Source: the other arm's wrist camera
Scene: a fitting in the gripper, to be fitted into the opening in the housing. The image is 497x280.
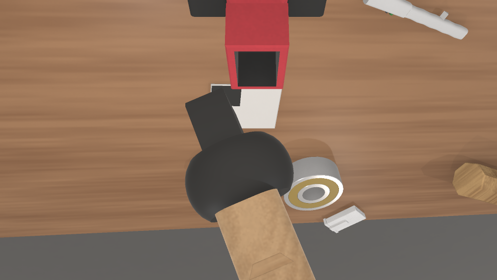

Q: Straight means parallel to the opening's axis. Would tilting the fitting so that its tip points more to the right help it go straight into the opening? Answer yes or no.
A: yes
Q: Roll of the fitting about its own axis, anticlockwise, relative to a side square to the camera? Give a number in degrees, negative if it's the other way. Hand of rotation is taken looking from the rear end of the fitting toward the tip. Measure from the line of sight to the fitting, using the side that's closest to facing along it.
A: 4
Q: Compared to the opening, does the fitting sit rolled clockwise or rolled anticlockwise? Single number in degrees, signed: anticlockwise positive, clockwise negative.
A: 7
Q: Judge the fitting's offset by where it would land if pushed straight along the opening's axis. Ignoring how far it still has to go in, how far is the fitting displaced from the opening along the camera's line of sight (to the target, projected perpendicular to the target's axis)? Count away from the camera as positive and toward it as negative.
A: -9 mm
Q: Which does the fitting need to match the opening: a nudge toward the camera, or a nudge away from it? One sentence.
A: It needs a nudge away from the camera.
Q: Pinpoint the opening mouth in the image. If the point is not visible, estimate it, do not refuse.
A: (257,70)
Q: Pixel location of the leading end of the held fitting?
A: (211,107)
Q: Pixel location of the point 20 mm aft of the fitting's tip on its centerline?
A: (246,194)
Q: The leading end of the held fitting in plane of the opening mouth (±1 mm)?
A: no
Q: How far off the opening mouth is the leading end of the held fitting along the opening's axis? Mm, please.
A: 14 mm
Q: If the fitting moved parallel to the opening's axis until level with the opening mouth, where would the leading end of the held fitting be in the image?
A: (214,49)
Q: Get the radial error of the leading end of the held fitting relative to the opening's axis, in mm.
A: 14
